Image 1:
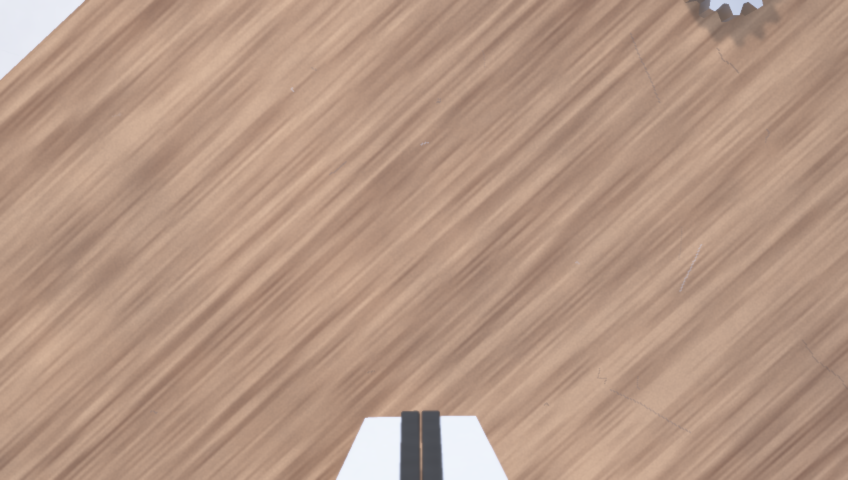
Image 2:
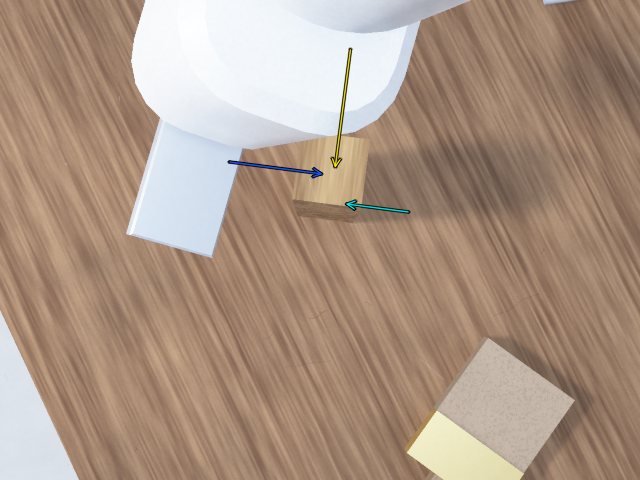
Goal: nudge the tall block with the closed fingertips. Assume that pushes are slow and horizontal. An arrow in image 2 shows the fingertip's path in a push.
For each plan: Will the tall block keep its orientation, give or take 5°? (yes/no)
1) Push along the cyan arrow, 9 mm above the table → no
